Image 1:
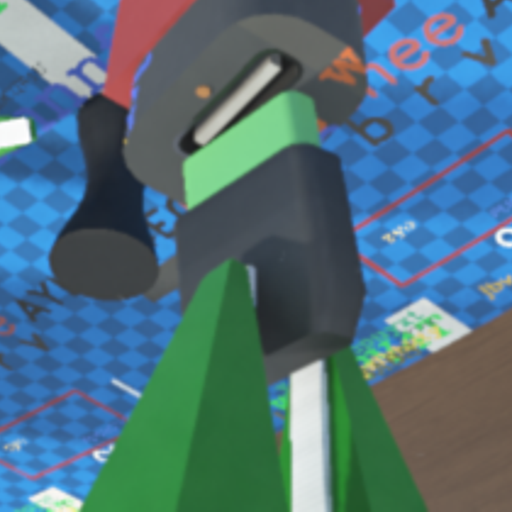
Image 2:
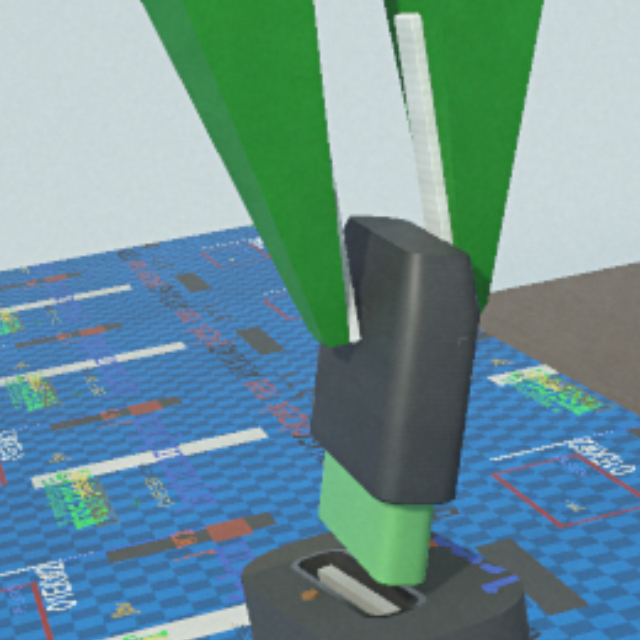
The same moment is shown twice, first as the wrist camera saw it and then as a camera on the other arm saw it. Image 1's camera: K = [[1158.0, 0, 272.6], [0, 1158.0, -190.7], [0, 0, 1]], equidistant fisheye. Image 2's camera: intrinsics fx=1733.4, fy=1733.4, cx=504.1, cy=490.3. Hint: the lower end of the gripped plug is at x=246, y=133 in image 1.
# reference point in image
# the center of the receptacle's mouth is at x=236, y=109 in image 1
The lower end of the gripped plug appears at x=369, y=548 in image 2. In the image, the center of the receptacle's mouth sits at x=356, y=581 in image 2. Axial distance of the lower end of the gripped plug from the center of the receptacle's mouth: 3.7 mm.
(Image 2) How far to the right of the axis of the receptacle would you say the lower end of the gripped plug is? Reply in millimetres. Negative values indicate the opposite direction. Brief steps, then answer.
Tip at x=369, y=548, receptacle at x=356, y=581
Gap along the axis ≈ 3.7 mm
Pushed straight in, it lands at x=373, y=577
Its miss has a component of 18.4 px to the right
Scale that way ≈ 8.51 px/mm
Offset = 18.4 / 8.51 = 2.2 mm
Answer: 2.2
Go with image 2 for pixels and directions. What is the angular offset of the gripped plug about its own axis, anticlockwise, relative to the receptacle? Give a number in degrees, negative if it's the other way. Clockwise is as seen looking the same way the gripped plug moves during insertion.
-6
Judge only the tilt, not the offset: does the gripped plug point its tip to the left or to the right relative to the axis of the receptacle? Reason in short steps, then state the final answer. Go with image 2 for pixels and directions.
Tip at x=369, y=548
30 mm back along its center line: x=399, y=298
If it were straight, that would be at x=327, y=299
The difference has a component of 71.0 px to the right
At about 8.94 px/mm, that's 71.0 / 8.94 = 7.9 mm
Its back end leans asin(7.9 / 30) = 15° that way, so its tip points to the left
Answer: Left
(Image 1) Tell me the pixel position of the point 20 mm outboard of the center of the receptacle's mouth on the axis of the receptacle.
x=232, y=205
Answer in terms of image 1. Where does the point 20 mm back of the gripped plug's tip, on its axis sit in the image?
x=262, y=252
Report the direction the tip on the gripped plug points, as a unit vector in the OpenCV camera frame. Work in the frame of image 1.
[-0.12, -0.64, 0.76]
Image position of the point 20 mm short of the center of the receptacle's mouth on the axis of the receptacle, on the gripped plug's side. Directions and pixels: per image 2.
x=328, y=420
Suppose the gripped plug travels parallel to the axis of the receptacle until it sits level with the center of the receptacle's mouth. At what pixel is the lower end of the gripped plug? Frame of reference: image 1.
x=246, y=117
